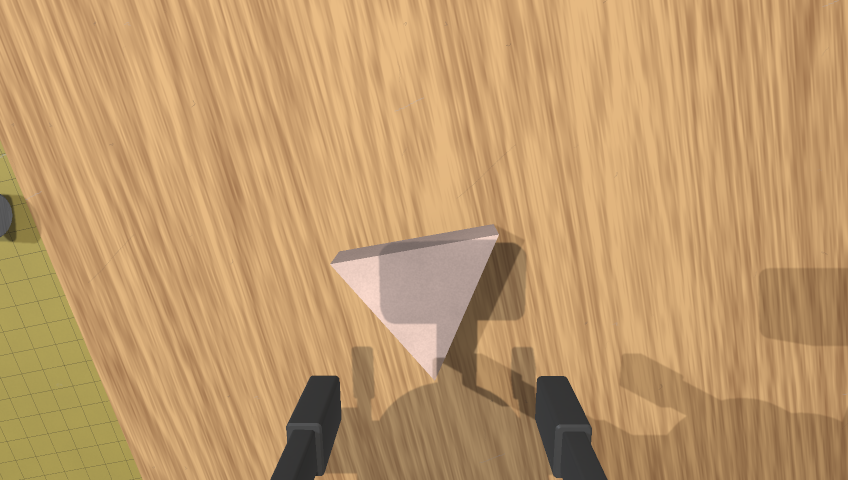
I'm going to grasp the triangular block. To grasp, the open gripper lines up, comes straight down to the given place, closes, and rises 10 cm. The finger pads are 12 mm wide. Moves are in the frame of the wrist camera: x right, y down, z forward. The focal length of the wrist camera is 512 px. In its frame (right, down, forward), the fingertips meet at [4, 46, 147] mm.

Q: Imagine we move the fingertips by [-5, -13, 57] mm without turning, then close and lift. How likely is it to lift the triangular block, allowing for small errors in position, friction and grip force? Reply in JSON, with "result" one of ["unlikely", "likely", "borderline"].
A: {"result": "borderline"}
